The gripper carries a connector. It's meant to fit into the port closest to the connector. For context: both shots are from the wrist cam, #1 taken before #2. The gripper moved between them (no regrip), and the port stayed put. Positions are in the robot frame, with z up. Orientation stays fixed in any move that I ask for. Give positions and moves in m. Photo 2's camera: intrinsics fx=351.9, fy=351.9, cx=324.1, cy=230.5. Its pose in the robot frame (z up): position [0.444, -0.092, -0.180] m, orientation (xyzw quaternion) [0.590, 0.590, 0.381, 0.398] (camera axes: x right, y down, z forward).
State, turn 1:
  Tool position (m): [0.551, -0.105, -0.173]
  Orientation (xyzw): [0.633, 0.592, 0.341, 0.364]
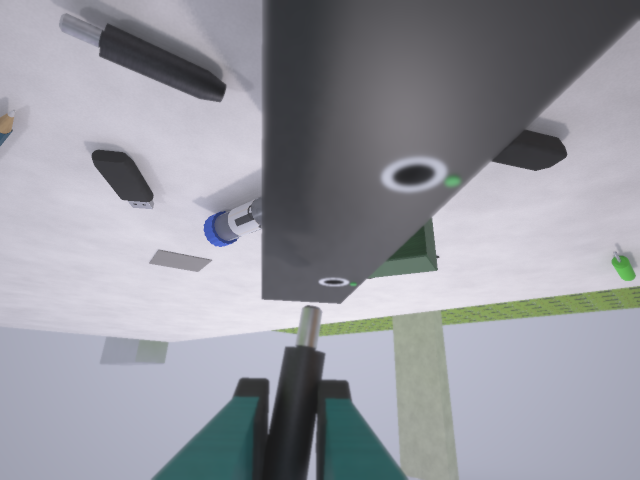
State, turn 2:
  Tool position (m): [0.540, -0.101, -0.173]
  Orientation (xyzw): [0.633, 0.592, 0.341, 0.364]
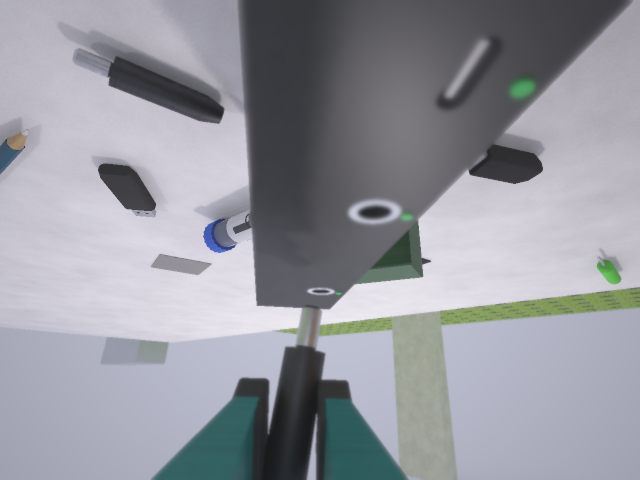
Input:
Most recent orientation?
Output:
[0.633, 0.592, 0.341, 0.364]
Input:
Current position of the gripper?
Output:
[0.540, -0.101, -0.173]
